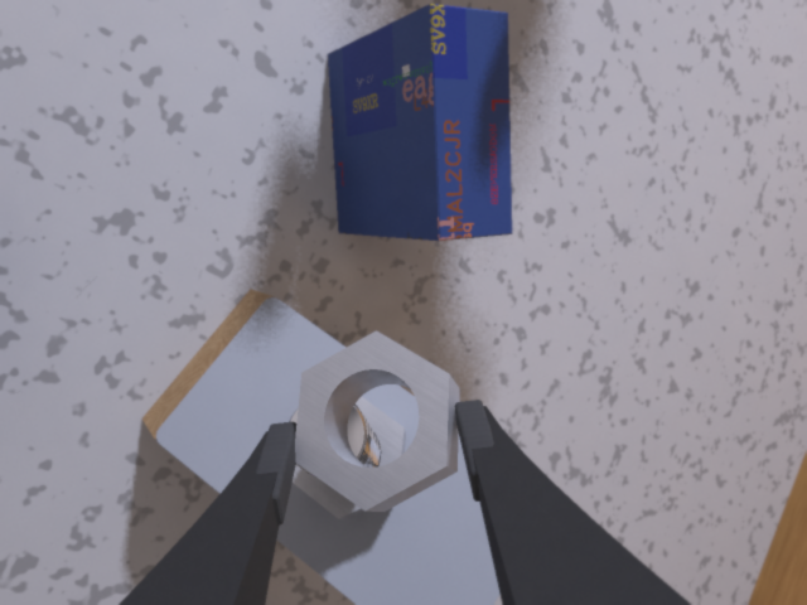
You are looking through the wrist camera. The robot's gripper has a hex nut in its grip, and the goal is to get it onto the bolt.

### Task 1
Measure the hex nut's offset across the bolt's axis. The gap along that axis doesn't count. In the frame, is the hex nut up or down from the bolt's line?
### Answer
It's up from the line in the frame.
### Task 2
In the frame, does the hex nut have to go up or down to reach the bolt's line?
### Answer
It has to go down in the frame.
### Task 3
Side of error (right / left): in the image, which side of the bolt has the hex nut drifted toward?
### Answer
Right
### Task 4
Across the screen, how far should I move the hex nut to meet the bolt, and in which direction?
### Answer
18.2 mm to the left
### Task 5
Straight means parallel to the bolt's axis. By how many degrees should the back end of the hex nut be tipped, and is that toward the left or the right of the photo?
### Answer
9.6°, toward the right.
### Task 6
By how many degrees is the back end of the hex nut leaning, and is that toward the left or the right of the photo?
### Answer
9.6°, toward the left.
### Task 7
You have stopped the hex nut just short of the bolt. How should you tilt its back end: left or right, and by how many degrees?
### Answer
Right, 9.6°
